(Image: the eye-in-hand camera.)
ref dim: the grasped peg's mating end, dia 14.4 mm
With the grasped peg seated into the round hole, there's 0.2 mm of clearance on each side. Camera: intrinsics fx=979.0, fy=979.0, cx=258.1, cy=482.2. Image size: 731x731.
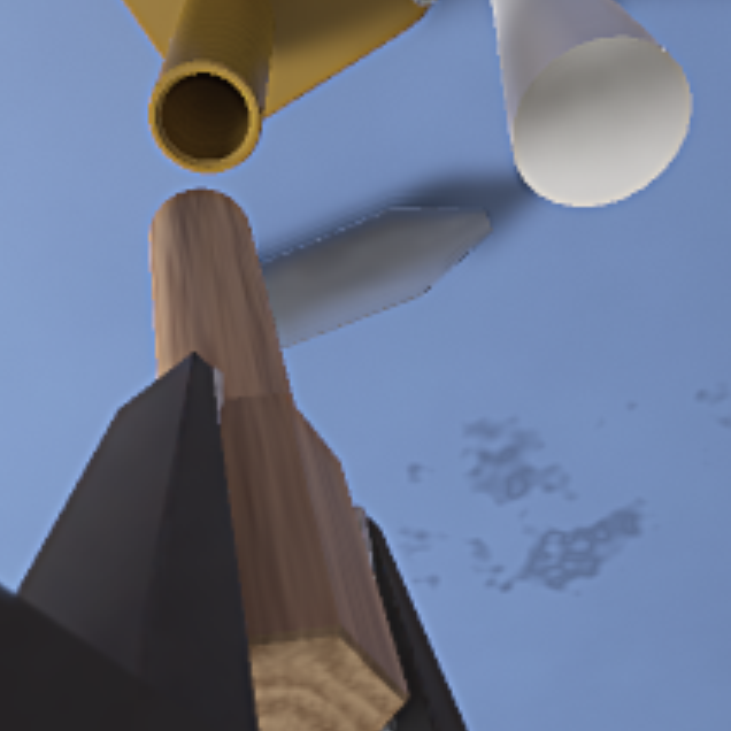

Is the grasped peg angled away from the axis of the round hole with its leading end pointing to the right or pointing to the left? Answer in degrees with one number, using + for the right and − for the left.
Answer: -8

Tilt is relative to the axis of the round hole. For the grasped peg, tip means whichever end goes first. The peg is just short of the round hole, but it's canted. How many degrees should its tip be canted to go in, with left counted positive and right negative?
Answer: -8°

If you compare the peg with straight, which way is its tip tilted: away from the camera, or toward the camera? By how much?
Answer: Away from the camera, 6 degrees

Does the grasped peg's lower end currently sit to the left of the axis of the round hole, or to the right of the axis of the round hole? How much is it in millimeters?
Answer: right, 3.1 mm

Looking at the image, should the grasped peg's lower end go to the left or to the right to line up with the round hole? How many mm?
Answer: left, 3.1 mm

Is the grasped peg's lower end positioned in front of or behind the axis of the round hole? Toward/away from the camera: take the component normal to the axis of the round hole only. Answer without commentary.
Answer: behind

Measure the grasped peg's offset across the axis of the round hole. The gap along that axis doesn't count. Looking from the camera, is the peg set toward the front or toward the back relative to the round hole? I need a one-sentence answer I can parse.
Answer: It is set toward the back.

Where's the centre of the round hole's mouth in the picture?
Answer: (205, 120)

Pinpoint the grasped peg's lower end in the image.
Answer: (200, 237)

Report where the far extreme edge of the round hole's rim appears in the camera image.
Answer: (196, 161)

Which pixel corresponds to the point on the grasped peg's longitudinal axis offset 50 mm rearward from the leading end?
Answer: (233, 451)

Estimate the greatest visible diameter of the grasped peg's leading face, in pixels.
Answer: 102 px

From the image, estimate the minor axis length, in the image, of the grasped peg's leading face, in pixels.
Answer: 95 px

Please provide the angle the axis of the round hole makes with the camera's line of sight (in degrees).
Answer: 23°

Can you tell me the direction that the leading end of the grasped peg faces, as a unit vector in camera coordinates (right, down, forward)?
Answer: [-0.11, -0.62, 0.77]

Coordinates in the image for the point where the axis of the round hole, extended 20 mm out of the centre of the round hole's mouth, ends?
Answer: (192, 174)

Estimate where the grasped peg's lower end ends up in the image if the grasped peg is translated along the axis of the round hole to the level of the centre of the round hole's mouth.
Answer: (220, 137)
